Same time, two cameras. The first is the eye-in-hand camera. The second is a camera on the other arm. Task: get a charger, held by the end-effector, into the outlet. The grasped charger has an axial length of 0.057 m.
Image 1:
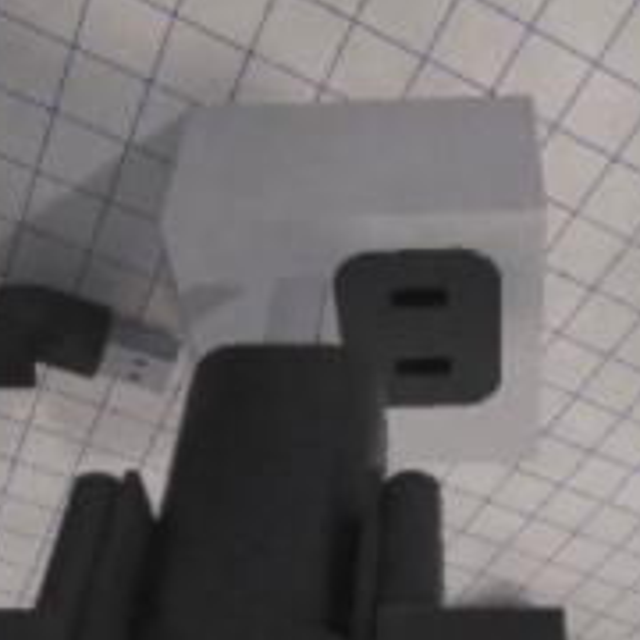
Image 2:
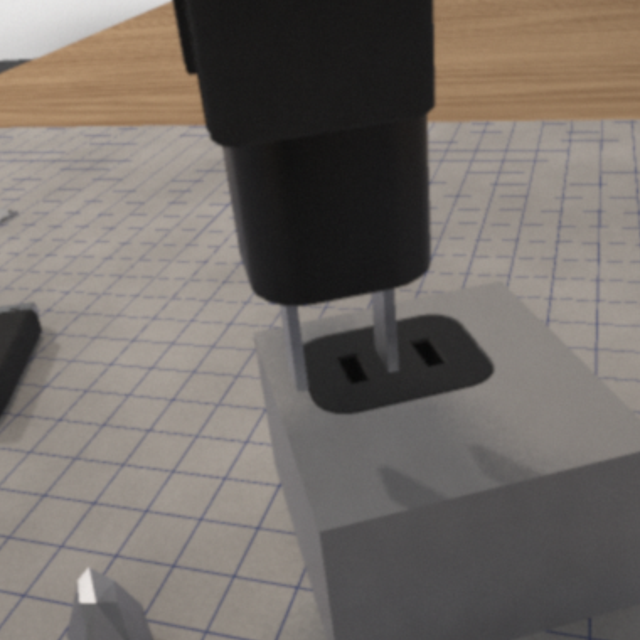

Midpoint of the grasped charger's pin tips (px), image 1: (307, 319)
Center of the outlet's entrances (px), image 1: (420, 334)
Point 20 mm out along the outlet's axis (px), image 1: (420, 430)
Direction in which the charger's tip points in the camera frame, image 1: [0.00, -0.76, 0.65]
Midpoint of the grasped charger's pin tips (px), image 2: (343, 370)
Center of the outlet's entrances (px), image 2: (391, 359)
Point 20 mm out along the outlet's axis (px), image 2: (383, 248)
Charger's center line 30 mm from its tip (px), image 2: (322, 165)
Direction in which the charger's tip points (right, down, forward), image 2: [0.09, 0.85, 0.52]
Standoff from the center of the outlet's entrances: 9.7 mm
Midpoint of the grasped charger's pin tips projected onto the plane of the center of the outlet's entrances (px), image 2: (349, 426)
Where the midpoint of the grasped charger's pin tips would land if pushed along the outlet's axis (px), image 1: (312, 274)
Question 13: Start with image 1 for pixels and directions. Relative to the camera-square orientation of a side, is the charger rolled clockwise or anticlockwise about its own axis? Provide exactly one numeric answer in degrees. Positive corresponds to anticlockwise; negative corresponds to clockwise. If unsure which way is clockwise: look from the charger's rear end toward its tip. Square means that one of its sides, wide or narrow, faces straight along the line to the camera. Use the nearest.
13
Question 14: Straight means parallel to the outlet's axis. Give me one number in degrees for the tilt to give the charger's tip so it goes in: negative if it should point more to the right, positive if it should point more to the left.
+2°
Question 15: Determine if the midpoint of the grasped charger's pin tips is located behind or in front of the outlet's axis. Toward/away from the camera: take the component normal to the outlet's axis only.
In front
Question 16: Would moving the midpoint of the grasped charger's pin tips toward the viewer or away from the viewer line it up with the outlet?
Away
